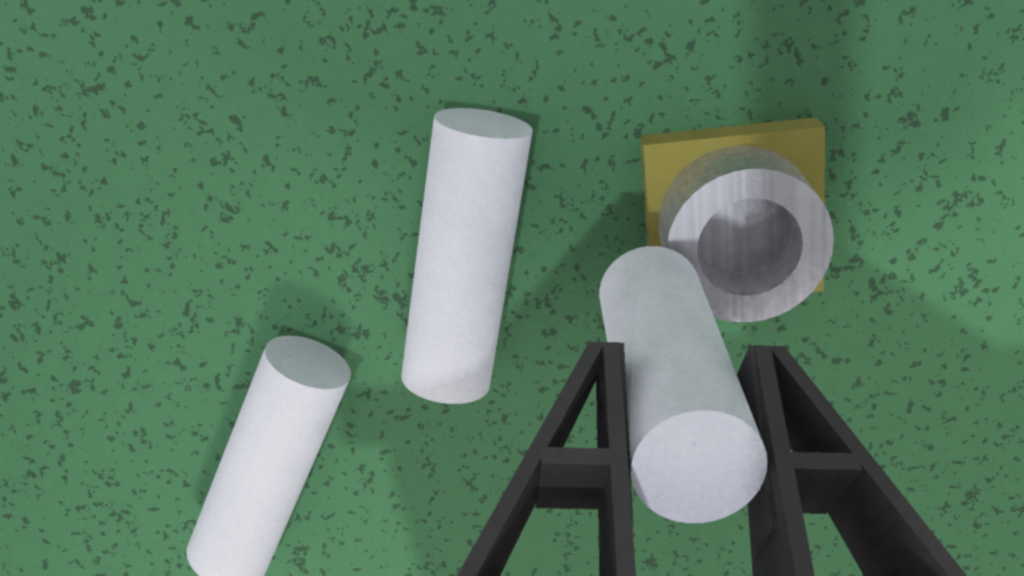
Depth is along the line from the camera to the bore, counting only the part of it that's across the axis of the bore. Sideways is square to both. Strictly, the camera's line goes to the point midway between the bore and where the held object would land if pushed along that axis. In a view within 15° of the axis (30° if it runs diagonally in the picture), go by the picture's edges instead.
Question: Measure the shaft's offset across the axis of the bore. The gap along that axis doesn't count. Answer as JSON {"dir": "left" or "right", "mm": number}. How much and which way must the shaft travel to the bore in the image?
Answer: {"dir": "right", "mm": 15.6}
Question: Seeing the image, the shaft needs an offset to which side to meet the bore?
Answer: The right
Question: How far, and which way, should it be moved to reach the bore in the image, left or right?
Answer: 15.6 mm right
